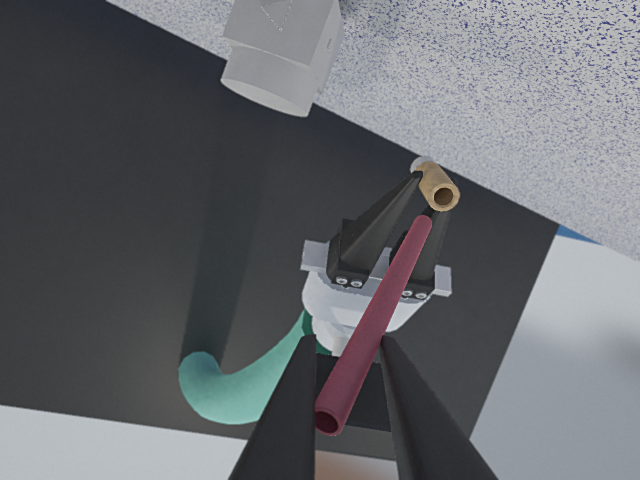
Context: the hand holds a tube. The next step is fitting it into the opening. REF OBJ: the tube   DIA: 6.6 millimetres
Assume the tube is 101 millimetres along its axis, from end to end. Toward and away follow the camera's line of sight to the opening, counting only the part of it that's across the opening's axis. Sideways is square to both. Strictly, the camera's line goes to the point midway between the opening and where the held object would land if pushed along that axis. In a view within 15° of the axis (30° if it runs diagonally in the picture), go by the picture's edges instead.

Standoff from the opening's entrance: 7 mm

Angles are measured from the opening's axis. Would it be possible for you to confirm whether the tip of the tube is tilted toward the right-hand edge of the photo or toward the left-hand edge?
It is tilted toward the right-hand edge.

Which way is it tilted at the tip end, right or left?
right
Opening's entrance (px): (443, 197)
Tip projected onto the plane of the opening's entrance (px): (419, 216)
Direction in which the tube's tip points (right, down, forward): [0.37, -0.39, 0.84]

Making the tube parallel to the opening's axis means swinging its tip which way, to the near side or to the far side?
Near side

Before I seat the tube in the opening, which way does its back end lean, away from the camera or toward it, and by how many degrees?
Toward the camera, by 14 degrees.
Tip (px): (423, 223)
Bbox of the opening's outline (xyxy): [434, 188, 453, 206]
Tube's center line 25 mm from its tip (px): (409, 251)

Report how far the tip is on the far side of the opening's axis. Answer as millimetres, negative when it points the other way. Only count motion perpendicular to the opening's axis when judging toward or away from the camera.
2

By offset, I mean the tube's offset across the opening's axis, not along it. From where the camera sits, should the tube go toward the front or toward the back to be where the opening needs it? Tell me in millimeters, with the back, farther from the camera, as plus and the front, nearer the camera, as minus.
-2 mm
